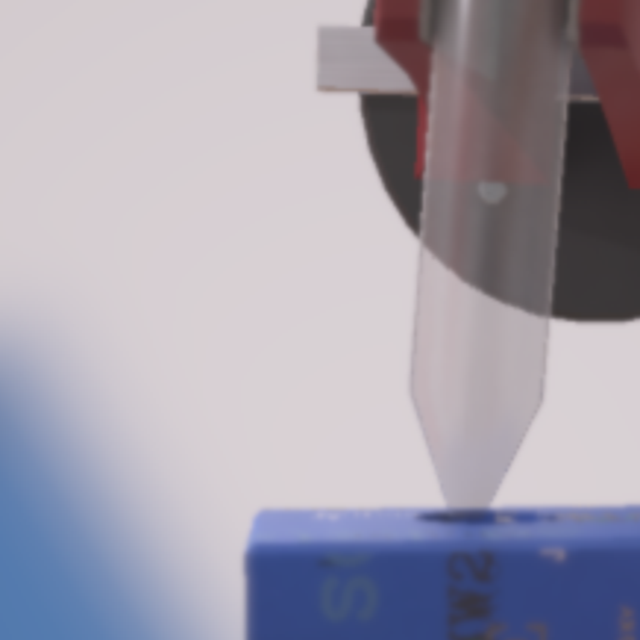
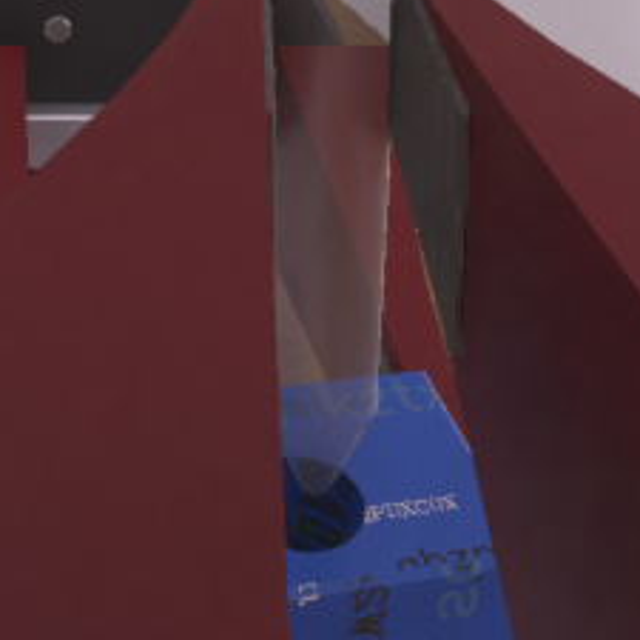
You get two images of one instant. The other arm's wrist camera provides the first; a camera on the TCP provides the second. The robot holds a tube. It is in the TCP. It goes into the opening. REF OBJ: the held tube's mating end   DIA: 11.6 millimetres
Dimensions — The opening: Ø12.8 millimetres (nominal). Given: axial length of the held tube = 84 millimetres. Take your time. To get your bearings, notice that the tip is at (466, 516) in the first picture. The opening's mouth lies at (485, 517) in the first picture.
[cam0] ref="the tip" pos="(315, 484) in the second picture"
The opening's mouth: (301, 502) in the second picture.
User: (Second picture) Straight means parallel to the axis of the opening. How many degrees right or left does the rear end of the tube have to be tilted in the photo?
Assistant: 4° right.
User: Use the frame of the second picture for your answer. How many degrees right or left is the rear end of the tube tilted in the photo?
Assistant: 4° left.
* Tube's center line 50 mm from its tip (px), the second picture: (331, 35)
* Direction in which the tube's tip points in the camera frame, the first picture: [-0.08, 0.99, 0.07]
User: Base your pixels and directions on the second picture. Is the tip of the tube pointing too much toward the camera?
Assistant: No
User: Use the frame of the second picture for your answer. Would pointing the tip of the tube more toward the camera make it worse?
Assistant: No
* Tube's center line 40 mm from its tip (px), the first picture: (503, 44)
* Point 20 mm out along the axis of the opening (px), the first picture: (486, 286)
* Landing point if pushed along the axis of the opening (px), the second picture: (314, 486)
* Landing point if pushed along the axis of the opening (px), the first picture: (466, 519)
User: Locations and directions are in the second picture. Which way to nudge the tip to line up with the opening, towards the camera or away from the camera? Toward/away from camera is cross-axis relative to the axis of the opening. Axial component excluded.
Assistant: Towards
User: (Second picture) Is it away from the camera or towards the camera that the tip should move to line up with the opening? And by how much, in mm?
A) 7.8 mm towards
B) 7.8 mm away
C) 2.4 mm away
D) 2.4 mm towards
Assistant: D
